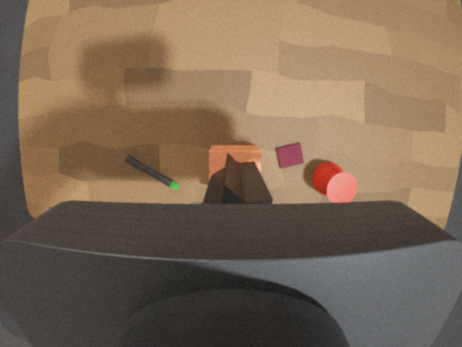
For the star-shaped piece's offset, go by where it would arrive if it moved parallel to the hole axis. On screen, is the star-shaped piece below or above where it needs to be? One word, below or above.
above
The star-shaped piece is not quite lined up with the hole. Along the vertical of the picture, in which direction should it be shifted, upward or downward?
Downward
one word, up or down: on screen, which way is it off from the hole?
up
